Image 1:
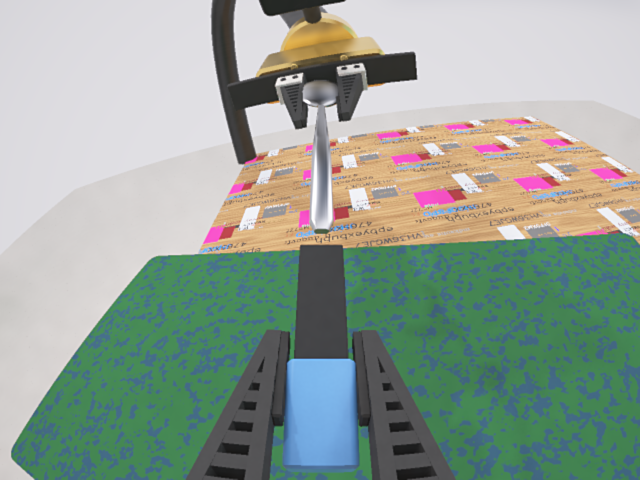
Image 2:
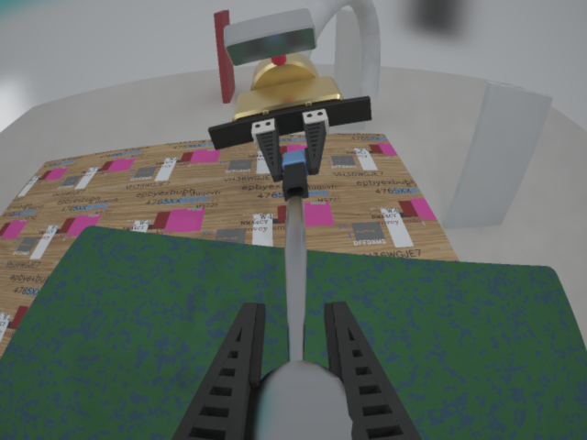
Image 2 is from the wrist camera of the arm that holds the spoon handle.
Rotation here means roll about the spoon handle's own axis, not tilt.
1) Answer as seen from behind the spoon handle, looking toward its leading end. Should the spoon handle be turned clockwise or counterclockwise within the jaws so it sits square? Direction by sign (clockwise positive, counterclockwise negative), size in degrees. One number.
10.8
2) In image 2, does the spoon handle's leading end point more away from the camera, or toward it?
away
